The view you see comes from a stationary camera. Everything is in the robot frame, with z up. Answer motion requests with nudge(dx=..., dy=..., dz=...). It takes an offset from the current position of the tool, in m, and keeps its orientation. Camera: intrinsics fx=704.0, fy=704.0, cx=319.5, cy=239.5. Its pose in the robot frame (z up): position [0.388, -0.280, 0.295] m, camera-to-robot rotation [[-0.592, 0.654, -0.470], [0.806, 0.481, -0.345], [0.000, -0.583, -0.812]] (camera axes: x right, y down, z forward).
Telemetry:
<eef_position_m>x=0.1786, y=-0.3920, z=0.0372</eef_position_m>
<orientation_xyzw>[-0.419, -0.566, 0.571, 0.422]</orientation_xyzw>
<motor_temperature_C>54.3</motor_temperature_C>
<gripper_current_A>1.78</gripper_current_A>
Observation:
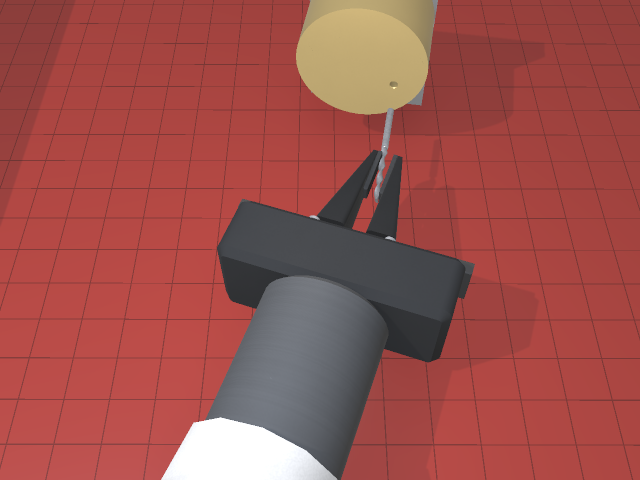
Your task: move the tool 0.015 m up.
nudge(dx=0.0000, dy=0.0000, dz=0.0150)
